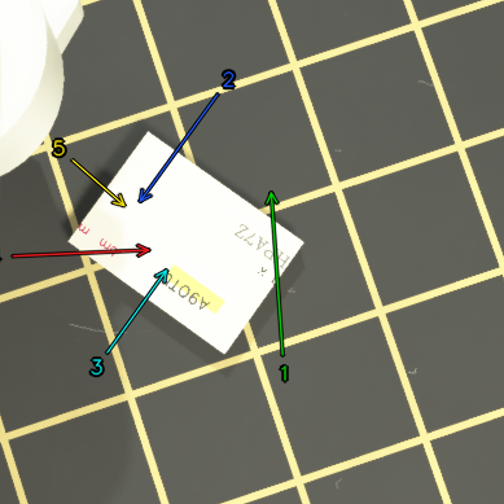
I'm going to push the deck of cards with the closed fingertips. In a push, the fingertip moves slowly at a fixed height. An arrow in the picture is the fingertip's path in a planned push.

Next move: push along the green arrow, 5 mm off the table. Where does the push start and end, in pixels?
From [282, 355] to [271, 193]

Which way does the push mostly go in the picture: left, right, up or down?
up

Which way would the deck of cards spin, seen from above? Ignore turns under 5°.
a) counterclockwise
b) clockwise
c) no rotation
a
